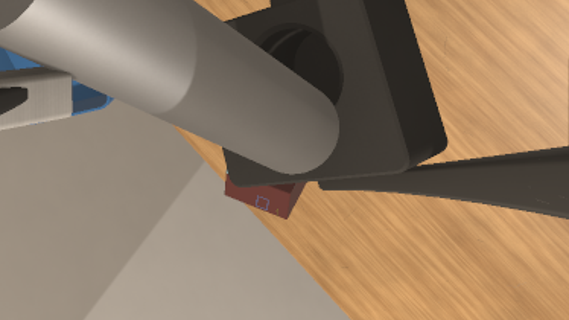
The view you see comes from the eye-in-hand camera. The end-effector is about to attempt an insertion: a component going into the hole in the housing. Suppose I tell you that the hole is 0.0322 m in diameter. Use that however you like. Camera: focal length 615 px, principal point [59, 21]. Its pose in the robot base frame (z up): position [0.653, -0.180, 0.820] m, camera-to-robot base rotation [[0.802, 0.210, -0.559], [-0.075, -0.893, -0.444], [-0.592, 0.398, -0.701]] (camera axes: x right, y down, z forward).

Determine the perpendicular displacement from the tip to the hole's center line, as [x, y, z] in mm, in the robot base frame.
[-6.7, 15.4, -7.4]

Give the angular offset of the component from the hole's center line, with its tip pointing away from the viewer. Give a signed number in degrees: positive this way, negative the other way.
7

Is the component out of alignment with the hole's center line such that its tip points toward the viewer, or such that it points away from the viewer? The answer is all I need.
Away

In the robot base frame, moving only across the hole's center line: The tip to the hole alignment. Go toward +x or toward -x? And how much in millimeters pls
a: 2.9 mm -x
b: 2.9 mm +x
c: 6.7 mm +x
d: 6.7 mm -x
d

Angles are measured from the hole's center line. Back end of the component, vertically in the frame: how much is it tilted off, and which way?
20°, up

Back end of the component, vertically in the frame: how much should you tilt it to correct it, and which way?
20°, down

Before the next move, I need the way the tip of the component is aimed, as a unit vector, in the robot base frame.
[0.25, -0.66, -0.71]

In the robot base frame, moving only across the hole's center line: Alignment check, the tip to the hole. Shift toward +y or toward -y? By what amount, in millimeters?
15.4 mm +y
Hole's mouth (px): [291, 73]
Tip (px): [292, 127]
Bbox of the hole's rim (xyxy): [250, 28, 337, 119]
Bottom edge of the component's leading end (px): [298, 173]
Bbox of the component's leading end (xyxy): [249, 84, 339, 174]
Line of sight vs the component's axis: 27°
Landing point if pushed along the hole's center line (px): [300, 125]
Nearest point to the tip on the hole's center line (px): [283, 74]
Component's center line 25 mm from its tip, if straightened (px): [255, 137]
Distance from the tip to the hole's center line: 18.3 mm
